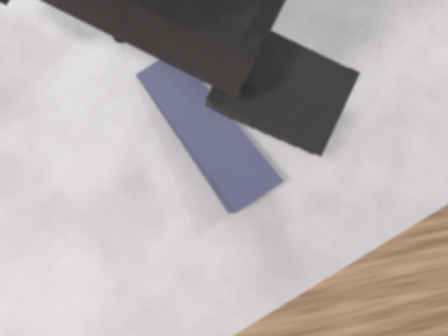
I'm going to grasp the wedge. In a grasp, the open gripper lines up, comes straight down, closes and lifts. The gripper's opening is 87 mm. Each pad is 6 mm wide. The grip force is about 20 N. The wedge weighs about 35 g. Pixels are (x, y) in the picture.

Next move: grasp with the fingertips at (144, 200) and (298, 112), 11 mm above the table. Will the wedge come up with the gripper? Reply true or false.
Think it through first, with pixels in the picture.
Way in: clear.
The fingers overlap it by 15 mm from their tips.
Width at the pads: 24 mm
Once gripped, the pads press on it head-on.
Weight: about 35 g
Center of mass: (216, 145), 6 mm horizontally from the middle of where it's gripped
The pads can hold that.
Answer: true
